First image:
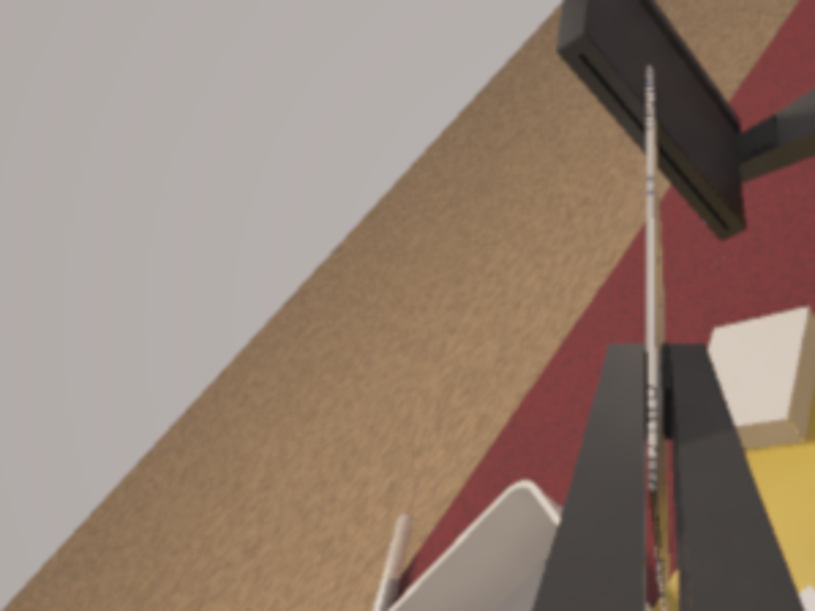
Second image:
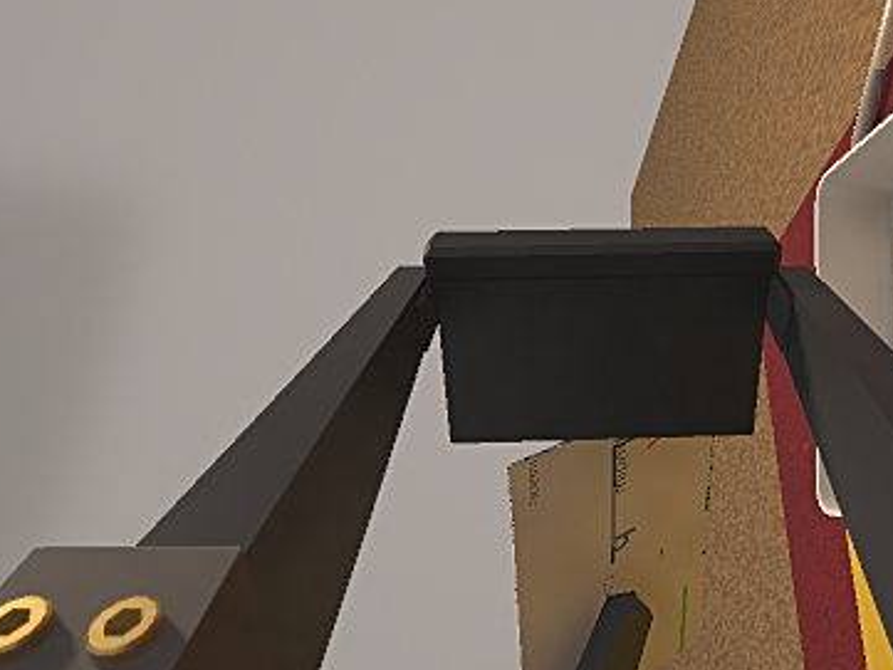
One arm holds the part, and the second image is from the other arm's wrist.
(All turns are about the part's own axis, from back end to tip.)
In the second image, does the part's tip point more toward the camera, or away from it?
Toward
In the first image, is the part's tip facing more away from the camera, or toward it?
Away
